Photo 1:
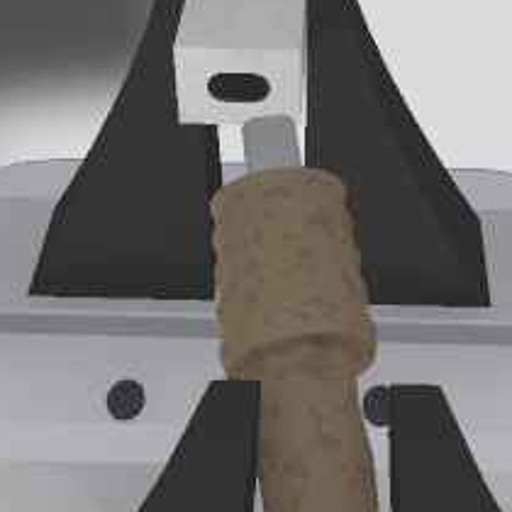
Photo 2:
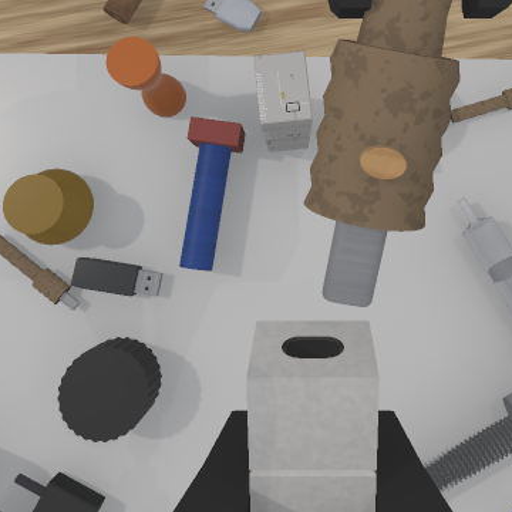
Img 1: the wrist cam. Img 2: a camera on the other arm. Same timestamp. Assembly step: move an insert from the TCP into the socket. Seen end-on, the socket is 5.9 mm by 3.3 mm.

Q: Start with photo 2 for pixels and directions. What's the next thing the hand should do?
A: Tilt the insert's back end 10.0° left, pivoting on its tip. Move the insert 3.4 mm left. Then push it straight in.

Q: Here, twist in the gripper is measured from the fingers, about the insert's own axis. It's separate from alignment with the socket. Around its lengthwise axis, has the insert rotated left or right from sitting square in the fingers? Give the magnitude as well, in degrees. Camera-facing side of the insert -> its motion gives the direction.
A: 0.0°
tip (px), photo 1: (268, 125)
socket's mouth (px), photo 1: (238, 87)
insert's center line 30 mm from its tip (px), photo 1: (310, 428)
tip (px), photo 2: (346, 298)
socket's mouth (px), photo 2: (312, 346)
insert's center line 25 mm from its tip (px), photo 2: (398, 52)
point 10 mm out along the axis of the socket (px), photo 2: (312, 256)
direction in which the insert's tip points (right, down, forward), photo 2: [-0.17, 0.96, 0.23]
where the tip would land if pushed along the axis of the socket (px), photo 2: (345, 346)
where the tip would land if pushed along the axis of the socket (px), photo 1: (272, 87)

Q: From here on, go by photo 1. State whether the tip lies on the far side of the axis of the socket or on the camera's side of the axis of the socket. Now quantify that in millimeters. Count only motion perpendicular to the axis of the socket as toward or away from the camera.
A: camera's side, 0.5 mm

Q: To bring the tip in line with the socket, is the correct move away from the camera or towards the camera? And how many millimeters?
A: away, 0.5 mm
